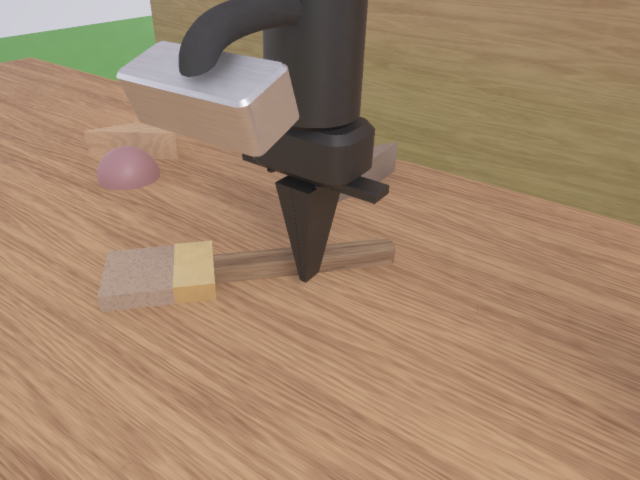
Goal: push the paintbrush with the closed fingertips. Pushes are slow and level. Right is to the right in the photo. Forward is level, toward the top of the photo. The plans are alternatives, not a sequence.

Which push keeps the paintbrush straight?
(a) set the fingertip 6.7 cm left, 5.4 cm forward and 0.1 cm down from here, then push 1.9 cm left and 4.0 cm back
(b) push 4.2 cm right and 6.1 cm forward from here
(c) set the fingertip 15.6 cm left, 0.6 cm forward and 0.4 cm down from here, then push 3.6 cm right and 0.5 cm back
(c)

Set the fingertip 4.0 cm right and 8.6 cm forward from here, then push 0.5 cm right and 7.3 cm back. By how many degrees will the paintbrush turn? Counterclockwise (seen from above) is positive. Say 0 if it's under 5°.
-15

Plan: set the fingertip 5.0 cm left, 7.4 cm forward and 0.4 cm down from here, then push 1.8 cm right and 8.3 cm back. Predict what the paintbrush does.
It slides, and turns clockwise by about 30° (seen from above).

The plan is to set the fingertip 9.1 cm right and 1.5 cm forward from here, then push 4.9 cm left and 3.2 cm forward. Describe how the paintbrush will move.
It slides, and turns counterclockwise by about 10° (seen from above).

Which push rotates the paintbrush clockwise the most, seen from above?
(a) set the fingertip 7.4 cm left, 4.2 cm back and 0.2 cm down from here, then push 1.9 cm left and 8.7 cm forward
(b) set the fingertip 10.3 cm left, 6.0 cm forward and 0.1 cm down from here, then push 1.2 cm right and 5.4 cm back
(a)

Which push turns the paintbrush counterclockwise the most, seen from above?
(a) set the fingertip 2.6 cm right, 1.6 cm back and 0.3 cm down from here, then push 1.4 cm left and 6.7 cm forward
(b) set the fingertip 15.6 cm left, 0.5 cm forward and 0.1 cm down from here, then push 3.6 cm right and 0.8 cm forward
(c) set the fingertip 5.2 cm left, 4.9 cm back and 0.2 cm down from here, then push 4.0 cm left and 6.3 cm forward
(a)

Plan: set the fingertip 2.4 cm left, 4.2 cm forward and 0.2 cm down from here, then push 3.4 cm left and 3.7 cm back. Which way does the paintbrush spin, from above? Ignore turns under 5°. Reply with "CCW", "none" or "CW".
CW

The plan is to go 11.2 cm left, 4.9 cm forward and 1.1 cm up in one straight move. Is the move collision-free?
No.

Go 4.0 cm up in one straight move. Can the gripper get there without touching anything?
Yes

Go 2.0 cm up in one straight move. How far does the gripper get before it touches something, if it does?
All the way

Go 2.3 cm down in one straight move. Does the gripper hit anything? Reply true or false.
true
